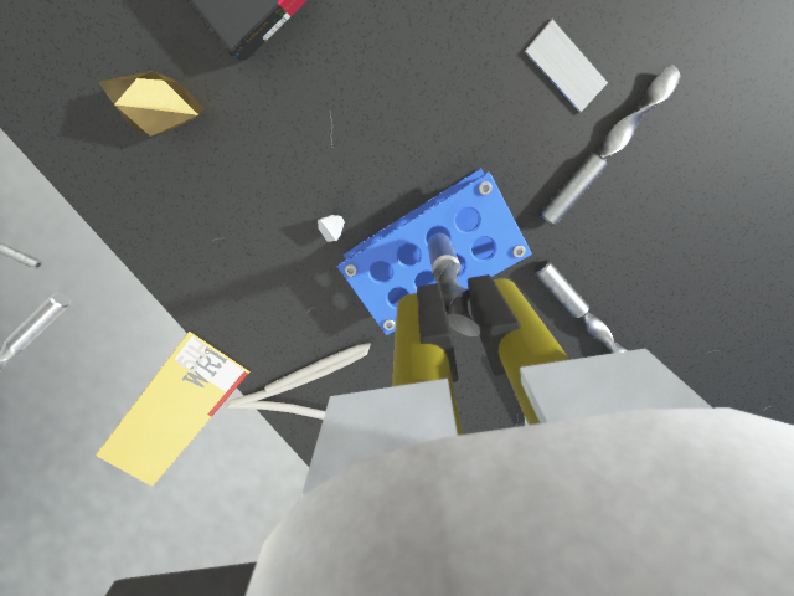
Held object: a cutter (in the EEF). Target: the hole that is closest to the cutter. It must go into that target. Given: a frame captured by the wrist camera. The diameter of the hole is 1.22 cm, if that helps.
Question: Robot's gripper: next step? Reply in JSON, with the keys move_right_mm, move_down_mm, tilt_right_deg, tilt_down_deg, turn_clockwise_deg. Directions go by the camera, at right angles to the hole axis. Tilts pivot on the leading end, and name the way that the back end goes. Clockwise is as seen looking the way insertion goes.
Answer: {"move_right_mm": 0.3, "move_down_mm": -0.2, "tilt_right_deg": 0, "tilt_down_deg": 0, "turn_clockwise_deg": 0}
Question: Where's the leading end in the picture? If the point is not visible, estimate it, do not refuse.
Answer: [438, 244]
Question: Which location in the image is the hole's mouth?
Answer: [437, 238]
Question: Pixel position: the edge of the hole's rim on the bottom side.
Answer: [437, 249]
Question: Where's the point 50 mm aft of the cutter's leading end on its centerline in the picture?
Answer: [448, 277]
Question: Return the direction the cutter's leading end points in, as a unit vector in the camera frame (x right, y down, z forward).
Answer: [0.00, -0.37, 0.93]
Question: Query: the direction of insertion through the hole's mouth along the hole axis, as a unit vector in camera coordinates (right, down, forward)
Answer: [0.00, -0.37, 0.93]
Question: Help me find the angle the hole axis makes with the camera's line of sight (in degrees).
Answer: 14.3°
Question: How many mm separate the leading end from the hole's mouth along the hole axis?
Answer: Unclear when looking along the axis: roughly 0 to 22 mm. A look from the side would settle it.
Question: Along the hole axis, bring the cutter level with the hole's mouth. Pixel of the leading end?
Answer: [437, 238]
